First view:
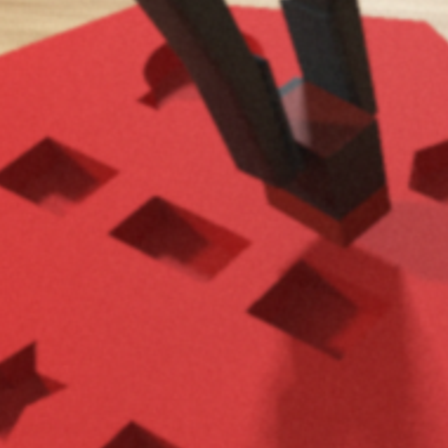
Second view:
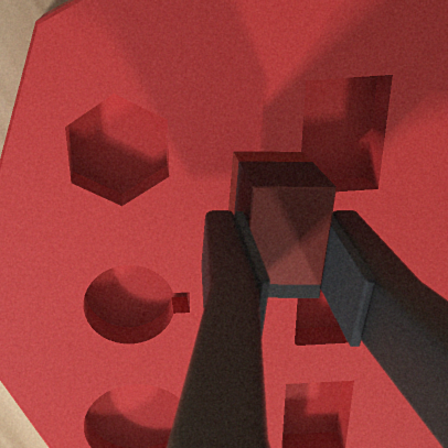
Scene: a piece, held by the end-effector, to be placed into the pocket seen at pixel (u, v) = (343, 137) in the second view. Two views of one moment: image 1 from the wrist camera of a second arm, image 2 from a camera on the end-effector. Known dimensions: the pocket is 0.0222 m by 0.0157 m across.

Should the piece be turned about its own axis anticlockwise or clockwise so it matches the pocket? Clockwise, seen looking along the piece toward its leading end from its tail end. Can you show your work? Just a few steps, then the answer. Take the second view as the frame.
Across its leading end, its midline runs from (228,200) to (296,201)
Matched to the pocket, that would run from (228,202) to (296,199)
So it's rolled about 4° clockwise
=> anticlockwise
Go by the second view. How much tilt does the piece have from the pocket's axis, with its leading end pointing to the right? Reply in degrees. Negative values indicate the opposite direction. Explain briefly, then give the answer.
Leading end at (262,201)
20 mm back along its center line: (285,241)
If it were straight, that would be at (287,246)
The difference has a component of 2.4 px to the left
At about 6.23 px/mm, that's 2.4 / 6.23 = 0.4 mm
Its tail end leans asin(0.4 / 20) = 1° that way, so its leading end points to the right
=> 1
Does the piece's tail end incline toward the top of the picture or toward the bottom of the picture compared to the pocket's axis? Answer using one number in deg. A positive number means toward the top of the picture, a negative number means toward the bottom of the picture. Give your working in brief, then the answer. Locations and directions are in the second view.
Leading end at (262,201)
20 mm back along its center line: (285,241)
If it were straight, that would be at (287,246)
The difference has a component of 4.1 px toward the top of the picture
At about 5.68 px/mm, that's 4.1 / 5.68 = 0.7 mm
Its tail end leans asin(0.7 / 20) = 2° that way, so its leading end points toward the bottom of the picture
=> 2
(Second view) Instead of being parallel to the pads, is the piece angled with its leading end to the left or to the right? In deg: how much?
right, 1 deg
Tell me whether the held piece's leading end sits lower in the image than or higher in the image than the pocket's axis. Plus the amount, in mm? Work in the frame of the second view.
lower, 10.5 mm
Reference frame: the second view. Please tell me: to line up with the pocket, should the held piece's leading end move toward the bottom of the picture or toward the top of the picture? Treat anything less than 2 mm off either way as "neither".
up
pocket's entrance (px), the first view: (319,307)
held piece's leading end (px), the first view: (330,208)
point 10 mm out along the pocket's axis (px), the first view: (307,268)
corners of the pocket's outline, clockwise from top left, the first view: (243,311), (301,258), (395,303), (339,361)
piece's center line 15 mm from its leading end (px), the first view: (316,144)
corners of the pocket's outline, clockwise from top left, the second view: (305,80), (392,74), (378,189), (298,194)
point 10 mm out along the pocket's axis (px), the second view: (361,152)
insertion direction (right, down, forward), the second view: [0.00, -0.46, 0.89]
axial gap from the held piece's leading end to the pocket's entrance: 6.5 mm
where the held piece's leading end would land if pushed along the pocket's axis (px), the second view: (256,189)
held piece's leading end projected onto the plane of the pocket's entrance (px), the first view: (336,234)
